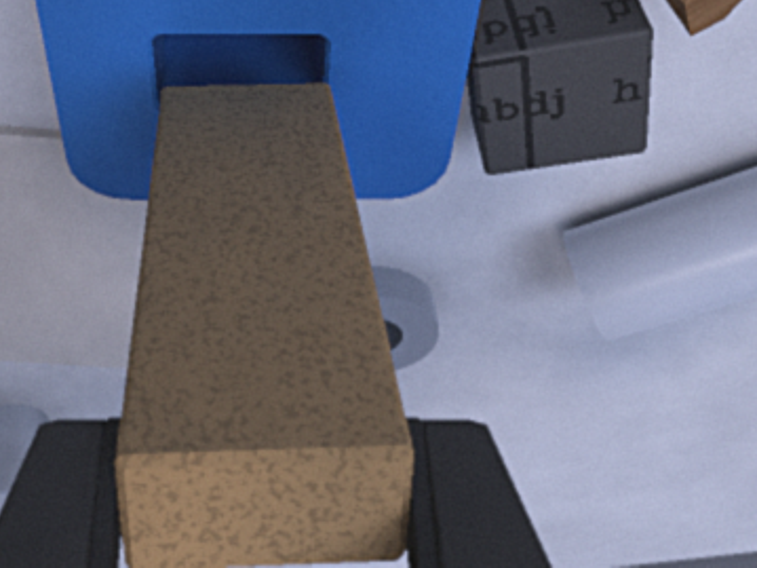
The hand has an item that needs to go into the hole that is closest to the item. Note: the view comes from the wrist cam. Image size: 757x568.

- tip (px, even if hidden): [246, 124]
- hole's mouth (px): [239, 75]
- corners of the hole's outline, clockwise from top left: [150, 37], [326, 36], [322, 110], [158, 110]
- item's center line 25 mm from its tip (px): [250, 203]
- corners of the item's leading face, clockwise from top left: [167, 89], [325, 85], [323, 157], [170, 161]
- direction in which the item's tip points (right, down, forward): [-0.04, -0.42, 0.91]
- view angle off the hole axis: 42.2 degrees
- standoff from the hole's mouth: 10.8 mm
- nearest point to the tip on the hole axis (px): [238, 116]
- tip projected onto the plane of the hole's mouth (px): [247, 82]
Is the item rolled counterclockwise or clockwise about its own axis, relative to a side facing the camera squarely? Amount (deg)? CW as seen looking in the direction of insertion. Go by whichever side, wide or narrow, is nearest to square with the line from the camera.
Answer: 1.7 degrees clockwise
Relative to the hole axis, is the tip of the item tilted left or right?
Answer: left
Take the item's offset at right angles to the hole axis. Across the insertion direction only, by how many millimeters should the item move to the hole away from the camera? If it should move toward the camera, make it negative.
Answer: -1.8 mm
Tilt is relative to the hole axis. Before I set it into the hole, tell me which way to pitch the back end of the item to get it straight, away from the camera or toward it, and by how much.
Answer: Away from the camera by 16.3°
